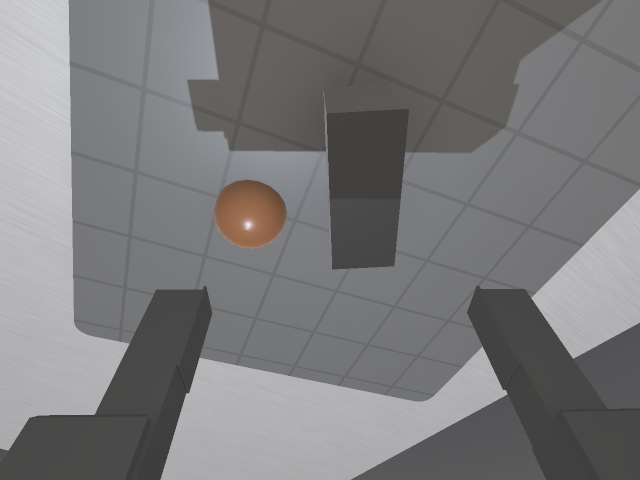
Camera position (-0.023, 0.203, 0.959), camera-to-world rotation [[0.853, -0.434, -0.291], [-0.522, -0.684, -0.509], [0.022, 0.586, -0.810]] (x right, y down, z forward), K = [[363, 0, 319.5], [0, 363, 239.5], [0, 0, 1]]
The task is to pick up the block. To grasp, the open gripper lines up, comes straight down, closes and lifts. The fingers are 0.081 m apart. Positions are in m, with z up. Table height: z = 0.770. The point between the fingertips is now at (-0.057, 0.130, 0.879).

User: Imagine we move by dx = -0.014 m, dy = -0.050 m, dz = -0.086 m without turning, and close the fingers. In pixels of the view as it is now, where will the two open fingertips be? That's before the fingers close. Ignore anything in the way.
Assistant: (283, 254) and (422, 254)

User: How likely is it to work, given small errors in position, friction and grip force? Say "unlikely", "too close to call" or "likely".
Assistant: too close to call
